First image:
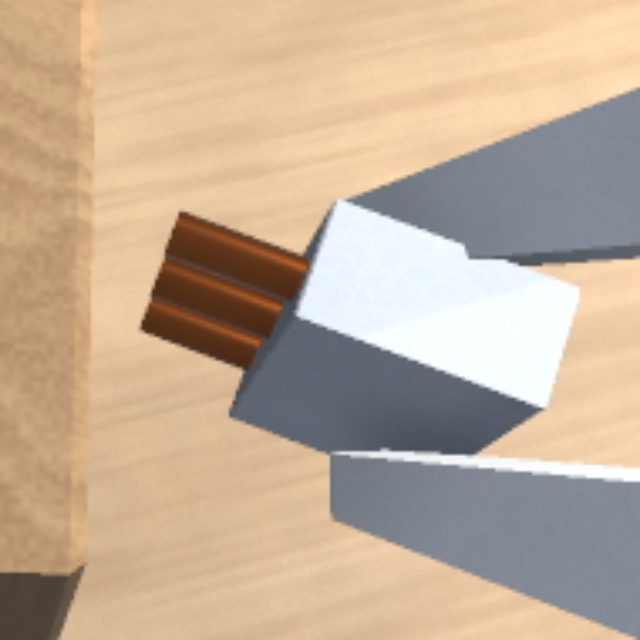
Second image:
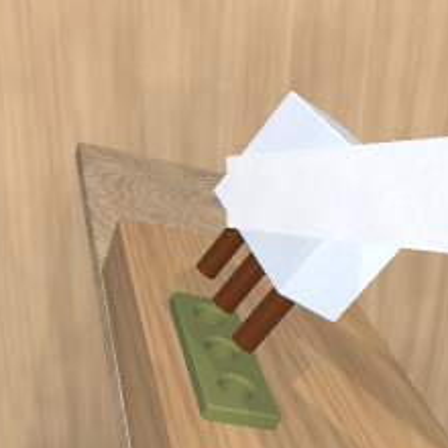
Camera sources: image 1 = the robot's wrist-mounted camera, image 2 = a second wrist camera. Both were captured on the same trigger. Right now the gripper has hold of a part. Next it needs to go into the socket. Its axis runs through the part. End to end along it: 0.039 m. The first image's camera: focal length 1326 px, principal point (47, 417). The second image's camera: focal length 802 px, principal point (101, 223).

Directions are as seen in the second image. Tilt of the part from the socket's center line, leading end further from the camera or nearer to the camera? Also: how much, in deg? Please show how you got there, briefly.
If it were straight, the part would be seen about 62° from end-on
It's seen about 72° from end-on
Its rear end leans 72 - 62 = 10° further from the camera, so its leading end points nearer to the camera
Final answer: 10 deg nearer
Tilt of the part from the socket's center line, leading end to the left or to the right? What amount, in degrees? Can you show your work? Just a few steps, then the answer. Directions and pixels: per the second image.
Leading end at (222, 305)
30 mm back along its center line: (324, 183)
If it were straight, that would be at (277, 164)
The difference has a component of 50.9 px to the right
At about 5.74 px/mm, that's 50.9 / 5.74 = 8.9 mm
Its rear end leans asin(8.9 / 30) = 17° that way, so its leading end points to the left
Final answer: 17 deg left
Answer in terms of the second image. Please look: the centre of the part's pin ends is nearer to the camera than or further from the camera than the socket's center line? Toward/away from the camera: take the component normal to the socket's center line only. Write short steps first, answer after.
The second image: leading end at (222, 305), socket at (222, 347)
The first image: leading end at (157, 275), socket at (70, 298)
Let g be the gap along the axis, d the offset away from the second image's camera, and s the offset to the right in the second image
s ≈ -2.9 mm
In the second image it looks 7.5 mm out along the axis: 0.86 g + 0.51 d + 0.01 s = 7.5
In the first image it looks -3.0 mm across the axis (down is positive): 0.76 d + 0.65 s = -3.0
Solving: g = 9.6 mm, d = -1.5 mm
Final answer: Nearer
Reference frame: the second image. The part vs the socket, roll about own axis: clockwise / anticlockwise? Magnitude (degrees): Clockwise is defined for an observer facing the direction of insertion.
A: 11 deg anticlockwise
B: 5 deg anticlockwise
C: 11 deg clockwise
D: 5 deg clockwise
B
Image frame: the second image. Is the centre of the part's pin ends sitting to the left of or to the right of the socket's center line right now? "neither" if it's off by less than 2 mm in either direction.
Left
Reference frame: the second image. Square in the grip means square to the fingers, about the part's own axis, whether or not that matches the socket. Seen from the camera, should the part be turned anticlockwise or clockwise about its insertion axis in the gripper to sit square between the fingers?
Anticlockwise
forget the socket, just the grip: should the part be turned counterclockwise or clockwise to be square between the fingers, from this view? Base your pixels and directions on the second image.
counterclockwise
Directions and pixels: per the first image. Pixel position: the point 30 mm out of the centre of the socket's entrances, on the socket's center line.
(342, 312)
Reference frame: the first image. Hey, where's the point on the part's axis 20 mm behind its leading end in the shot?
(329, 339)
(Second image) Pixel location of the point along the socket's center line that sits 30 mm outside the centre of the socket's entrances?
(275, 215)
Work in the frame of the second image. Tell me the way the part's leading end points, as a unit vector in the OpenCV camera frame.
[-0.56, 0.76, 0.32]
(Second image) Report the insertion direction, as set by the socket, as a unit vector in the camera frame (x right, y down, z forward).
[-0.26, 0.87, 0.42]
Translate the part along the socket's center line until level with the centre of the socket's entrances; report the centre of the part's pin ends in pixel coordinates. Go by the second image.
(206, 345)
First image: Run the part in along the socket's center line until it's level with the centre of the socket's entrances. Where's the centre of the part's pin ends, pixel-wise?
(71, 270)
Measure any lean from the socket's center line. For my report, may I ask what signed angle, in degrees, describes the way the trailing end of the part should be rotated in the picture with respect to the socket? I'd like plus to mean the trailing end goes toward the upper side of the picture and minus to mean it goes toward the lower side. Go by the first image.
+18°
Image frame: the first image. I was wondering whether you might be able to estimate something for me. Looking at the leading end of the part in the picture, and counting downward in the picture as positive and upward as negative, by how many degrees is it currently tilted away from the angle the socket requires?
-18°
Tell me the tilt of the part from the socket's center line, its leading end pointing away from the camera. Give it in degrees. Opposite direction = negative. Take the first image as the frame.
8
